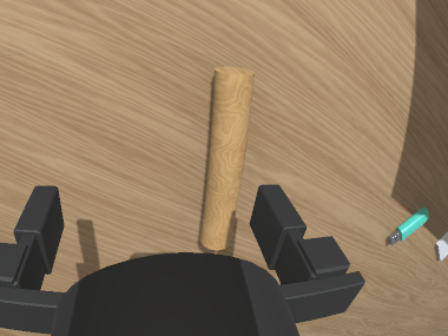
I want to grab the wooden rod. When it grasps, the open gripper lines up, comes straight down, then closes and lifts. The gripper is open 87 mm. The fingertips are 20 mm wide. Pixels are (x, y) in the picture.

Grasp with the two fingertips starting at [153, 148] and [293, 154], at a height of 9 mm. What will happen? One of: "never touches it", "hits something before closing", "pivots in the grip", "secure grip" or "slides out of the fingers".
secure grip
